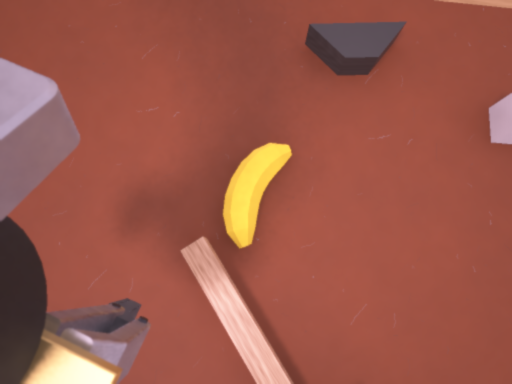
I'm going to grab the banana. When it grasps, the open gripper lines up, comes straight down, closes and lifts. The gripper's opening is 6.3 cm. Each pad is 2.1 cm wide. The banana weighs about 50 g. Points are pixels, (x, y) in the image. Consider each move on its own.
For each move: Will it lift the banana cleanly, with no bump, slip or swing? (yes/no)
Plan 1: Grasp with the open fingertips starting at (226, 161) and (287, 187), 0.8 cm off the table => yes
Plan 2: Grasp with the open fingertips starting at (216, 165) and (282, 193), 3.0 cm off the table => no
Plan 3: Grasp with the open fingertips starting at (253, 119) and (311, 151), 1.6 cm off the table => no
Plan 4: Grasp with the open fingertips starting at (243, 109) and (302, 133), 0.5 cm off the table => no
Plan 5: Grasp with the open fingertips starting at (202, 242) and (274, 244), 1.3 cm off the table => no
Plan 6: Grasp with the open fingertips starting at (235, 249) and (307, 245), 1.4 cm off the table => no
